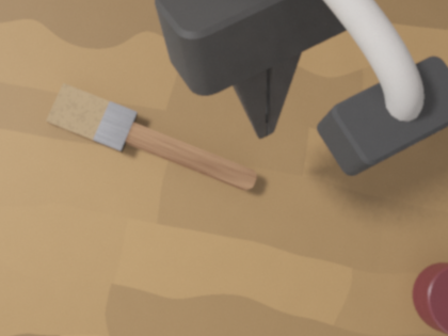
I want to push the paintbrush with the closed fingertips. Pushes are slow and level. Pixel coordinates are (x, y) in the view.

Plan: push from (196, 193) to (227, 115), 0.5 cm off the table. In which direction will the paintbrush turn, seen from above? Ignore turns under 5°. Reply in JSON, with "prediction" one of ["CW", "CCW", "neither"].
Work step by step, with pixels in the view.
In the view, it goes mostly up.
The center of mass is at (137, 136).
The push's line passes right of the center of mass.
Pushing up, right of the center of mass, turns it counterclockwise.
Answer: {"prediction": "CCW"}
